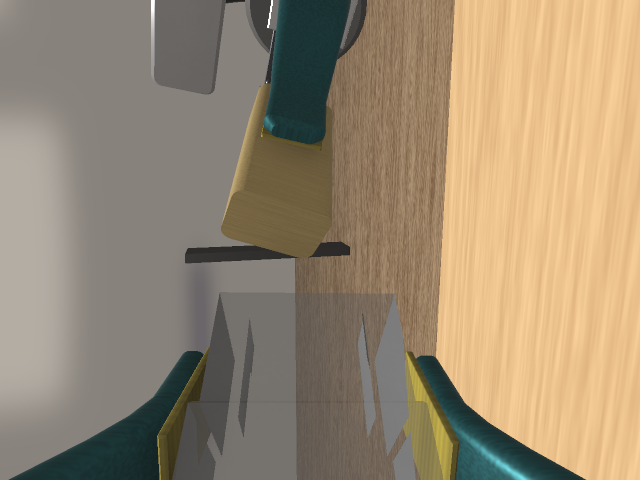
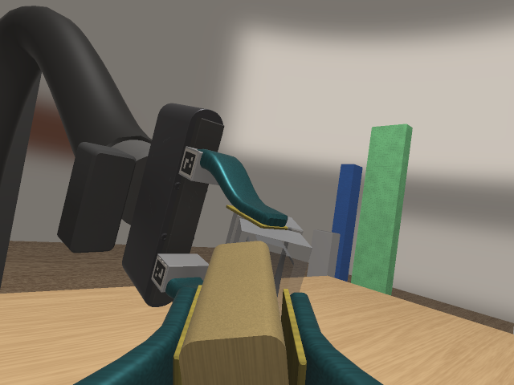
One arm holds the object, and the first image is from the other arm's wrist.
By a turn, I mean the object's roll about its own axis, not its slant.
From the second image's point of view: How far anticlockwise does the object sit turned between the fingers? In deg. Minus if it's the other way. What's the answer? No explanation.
8
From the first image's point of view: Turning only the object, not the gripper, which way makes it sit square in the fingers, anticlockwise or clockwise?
anticlockwise
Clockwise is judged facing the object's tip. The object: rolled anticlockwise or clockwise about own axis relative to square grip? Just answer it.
clockwise
